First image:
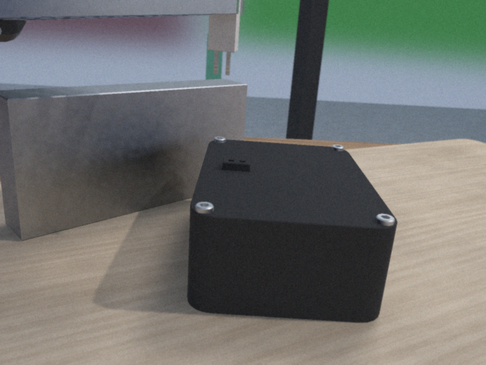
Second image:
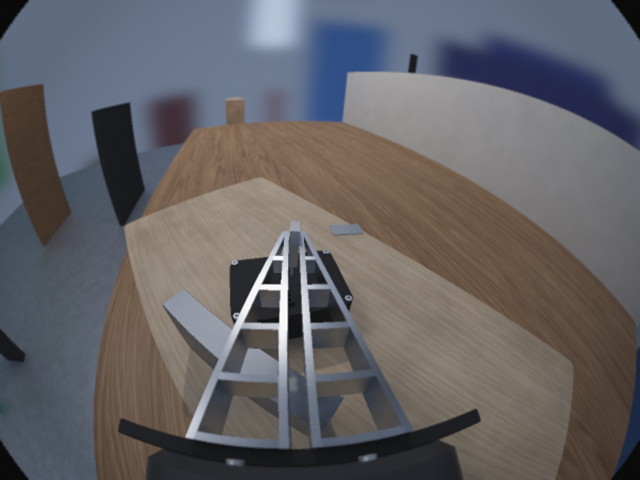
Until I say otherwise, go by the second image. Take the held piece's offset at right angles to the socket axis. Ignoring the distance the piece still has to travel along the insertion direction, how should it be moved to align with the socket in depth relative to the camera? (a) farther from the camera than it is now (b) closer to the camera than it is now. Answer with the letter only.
a

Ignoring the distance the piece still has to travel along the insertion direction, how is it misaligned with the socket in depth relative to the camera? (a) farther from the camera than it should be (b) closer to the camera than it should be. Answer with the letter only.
b

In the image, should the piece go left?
Yes

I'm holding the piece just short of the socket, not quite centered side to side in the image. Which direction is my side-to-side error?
Rightward.

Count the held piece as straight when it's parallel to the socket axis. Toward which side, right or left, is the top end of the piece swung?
right

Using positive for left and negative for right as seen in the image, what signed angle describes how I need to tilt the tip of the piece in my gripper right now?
-3°
